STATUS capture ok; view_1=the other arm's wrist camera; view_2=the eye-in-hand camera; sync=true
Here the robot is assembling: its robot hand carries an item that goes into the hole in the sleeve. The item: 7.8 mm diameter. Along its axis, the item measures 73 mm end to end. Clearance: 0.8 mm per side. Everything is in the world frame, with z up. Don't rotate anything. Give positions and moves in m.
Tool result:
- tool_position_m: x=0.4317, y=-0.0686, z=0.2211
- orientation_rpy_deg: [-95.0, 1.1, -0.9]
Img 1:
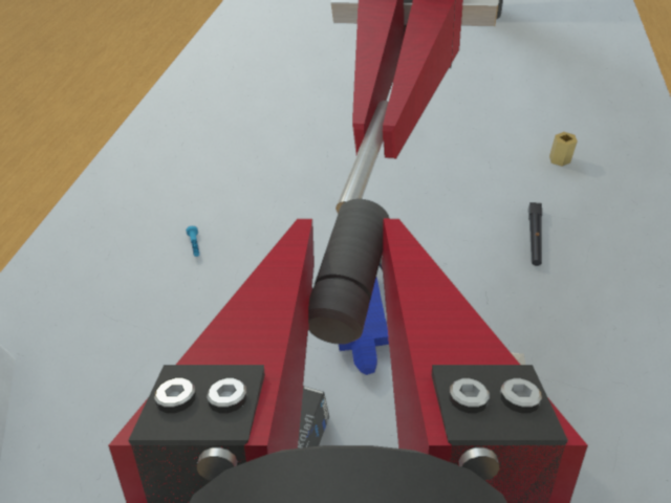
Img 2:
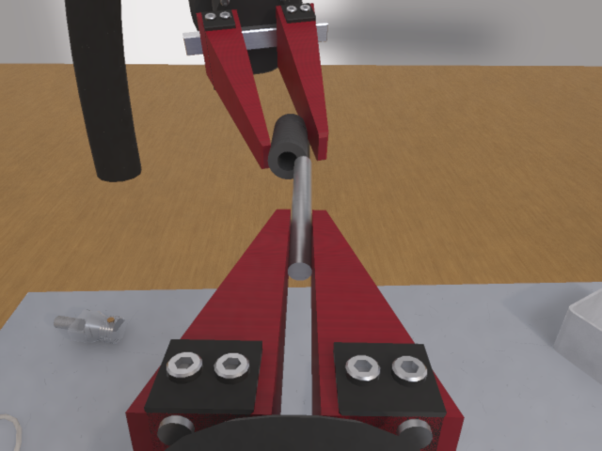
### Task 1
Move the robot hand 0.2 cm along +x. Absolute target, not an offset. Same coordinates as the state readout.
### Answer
x=0.4337, y=-0.0686, z=0.2211
